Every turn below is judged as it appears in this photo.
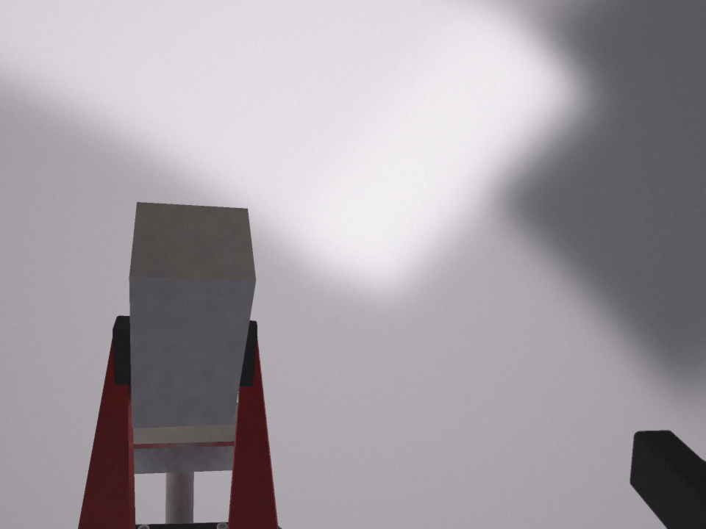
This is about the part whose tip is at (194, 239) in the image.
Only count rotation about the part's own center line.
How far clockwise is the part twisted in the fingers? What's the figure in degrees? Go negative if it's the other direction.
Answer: -4
